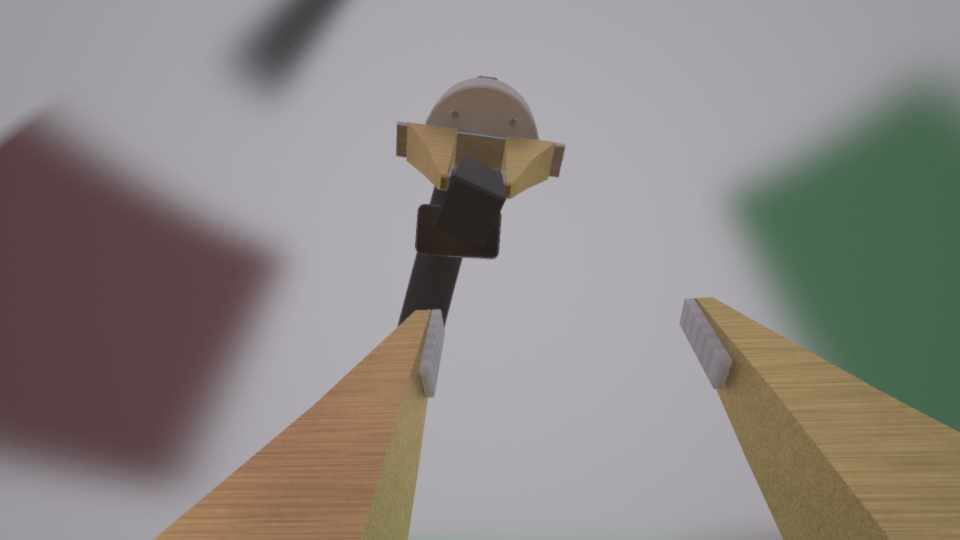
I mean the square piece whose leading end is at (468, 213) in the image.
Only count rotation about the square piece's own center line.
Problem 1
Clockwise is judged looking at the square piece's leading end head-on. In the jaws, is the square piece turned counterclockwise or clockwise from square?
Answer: clockwise
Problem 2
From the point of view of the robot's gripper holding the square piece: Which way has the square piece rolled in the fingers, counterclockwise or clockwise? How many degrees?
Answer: 17.6° counterclockwise
